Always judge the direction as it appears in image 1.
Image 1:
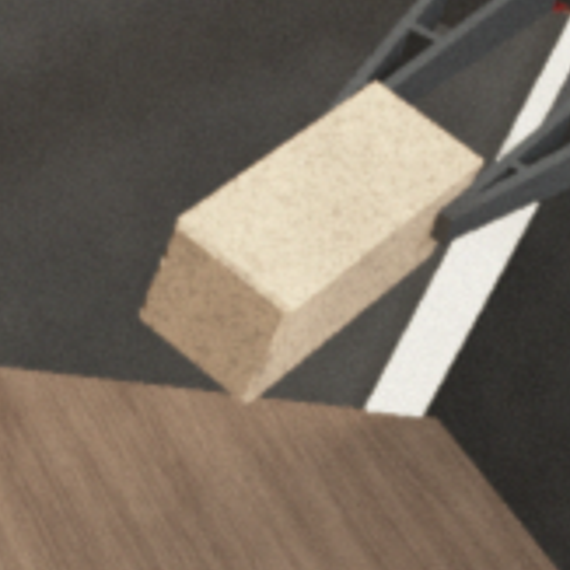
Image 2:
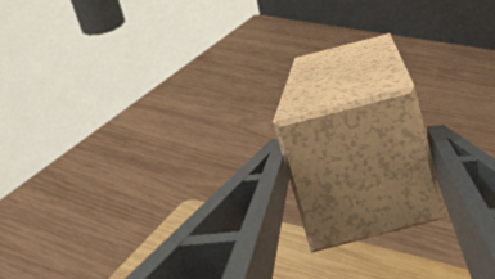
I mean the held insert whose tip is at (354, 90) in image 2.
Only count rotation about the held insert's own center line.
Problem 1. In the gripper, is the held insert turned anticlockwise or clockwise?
clockwise
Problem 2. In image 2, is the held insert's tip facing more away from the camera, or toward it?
away
